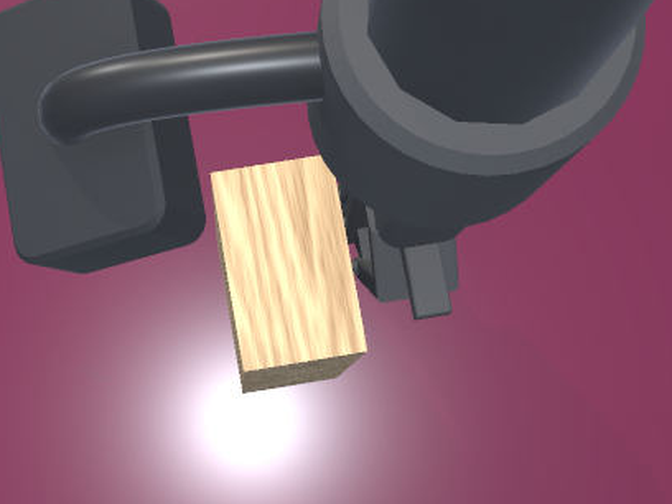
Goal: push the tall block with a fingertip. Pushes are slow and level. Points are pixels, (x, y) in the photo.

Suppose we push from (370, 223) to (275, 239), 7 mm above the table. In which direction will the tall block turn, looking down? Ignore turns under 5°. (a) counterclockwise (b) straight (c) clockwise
a
